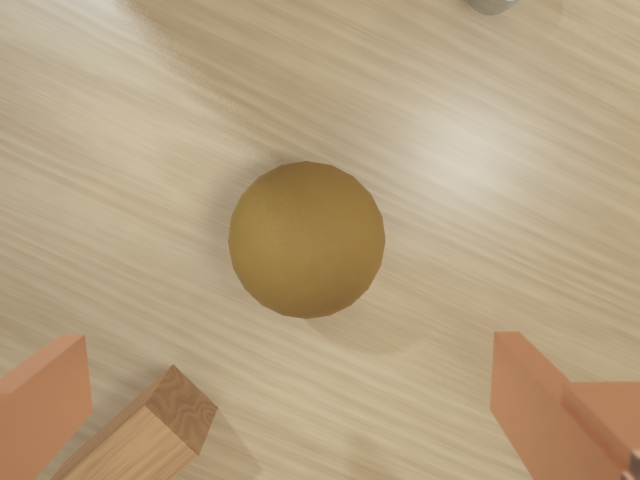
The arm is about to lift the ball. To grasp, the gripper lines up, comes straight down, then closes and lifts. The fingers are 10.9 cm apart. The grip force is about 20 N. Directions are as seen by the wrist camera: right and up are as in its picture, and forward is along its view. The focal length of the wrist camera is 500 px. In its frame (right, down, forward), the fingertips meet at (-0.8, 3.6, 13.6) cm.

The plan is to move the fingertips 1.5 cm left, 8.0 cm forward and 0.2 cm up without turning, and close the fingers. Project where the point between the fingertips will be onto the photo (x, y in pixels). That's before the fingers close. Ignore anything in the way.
(267, 316)

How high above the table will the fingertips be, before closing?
5.0 cm

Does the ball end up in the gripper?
No.
